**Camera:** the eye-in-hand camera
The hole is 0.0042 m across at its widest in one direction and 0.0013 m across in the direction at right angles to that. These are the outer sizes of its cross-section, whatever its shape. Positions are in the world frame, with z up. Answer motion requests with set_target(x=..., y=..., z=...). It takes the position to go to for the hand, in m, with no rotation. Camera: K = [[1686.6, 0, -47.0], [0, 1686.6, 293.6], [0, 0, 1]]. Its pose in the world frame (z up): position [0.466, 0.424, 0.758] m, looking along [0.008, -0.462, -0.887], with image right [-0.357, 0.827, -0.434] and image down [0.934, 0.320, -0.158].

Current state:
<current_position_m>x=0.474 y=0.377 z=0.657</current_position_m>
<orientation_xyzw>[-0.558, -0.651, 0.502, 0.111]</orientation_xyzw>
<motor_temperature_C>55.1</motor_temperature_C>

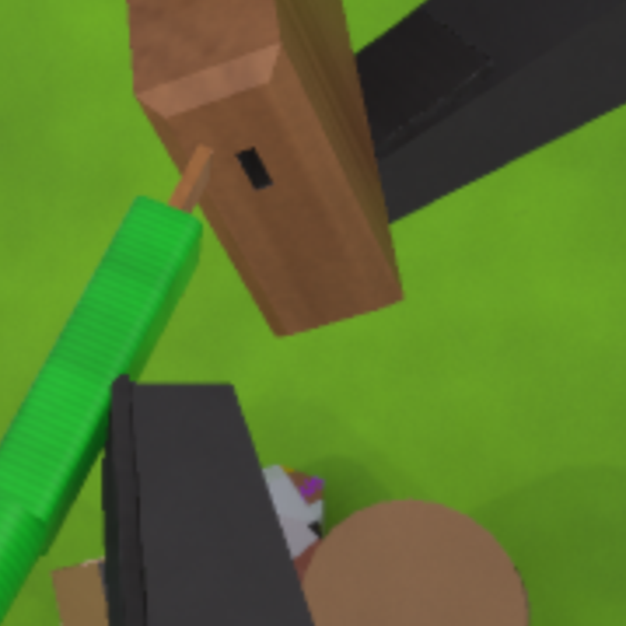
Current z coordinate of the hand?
0.657 m
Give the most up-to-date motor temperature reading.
55.1 C
